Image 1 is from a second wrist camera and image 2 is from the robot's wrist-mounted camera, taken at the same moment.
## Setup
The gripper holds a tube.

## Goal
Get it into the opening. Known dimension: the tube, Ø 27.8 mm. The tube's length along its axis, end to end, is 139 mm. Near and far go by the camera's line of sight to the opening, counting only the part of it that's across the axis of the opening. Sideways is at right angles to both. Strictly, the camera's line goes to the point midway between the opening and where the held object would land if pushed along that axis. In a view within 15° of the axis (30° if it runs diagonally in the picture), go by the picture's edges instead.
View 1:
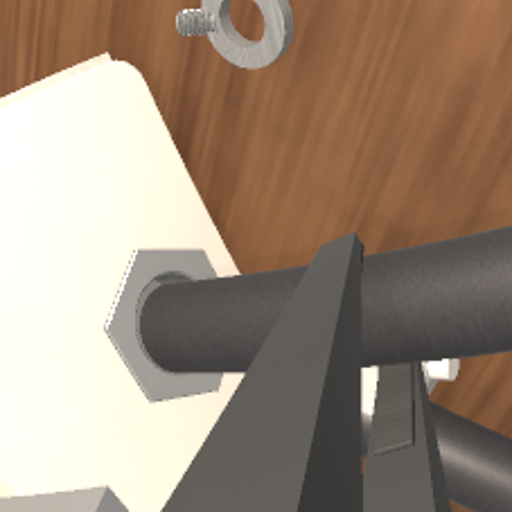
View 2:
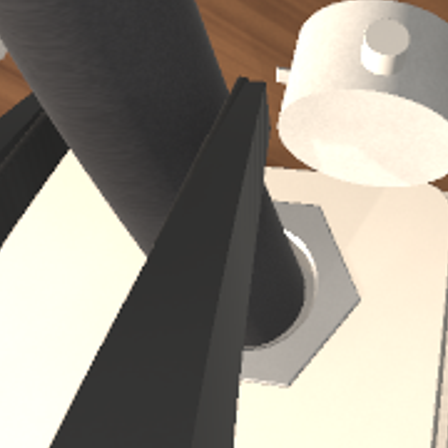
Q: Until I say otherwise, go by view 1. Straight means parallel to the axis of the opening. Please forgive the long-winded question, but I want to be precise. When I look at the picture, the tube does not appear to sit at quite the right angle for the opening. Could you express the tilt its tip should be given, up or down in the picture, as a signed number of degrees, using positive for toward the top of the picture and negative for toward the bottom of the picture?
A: +2.4°
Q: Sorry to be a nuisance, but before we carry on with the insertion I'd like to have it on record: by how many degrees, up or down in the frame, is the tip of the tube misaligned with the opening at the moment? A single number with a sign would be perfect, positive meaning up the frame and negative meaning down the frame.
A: -2.4°
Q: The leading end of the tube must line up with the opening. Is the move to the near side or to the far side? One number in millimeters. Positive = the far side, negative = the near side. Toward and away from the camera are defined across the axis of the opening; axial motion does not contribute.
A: +1.8
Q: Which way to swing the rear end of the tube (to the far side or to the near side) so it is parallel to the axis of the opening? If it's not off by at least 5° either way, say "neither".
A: neither
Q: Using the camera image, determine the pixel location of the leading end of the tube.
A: [176, 328]
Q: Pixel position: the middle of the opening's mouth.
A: [178, 323]
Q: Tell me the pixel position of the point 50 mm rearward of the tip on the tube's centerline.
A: [303, 318]
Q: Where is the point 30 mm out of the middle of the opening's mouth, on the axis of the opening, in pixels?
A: [248, 322]
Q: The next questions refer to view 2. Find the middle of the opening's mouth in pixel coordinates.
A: [248, 284]
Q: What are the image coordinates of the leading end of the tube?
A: [247, 292]
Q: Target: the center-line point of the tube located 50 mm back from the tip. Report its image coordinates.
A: [185, 184]
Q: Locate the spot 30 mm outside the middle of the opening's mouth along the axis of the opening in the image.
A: [217, 231]
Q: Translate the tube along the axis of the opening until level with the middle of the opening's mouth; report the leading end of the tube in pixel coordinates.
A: [247, 293]
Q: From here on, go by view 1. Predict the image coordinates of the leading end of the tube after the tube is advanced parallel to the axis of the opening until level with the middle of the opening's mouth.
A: [174, 328]
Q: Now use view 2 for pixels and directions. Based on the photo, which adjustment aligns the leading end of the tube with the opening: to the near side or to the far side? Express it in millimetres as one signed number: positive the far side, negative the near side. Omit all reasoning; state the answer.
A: +1.9
